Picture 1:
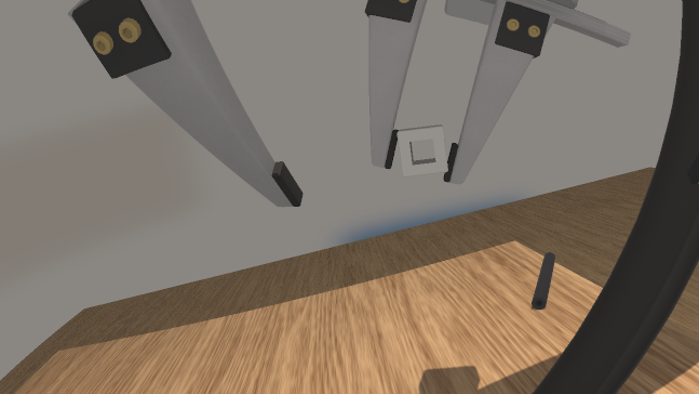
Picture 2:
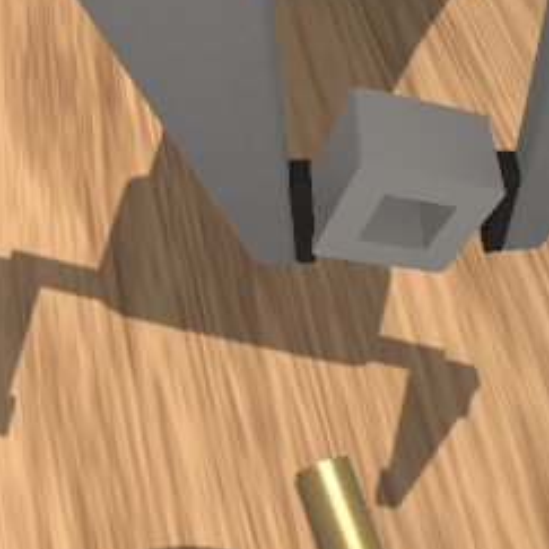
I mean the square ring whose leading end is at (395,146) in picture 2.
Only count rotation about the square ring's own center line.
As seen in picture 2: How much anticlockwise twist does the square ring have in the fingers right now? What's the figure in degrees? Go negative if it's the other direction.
-20
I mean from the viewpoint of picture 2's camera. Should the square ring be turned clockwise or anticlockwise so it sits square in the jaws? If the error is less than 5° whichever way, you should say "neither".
Anticlockwise
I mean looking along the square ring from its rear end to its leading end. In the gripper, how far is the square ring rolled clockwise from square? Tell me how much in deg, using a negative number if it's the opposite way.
+20
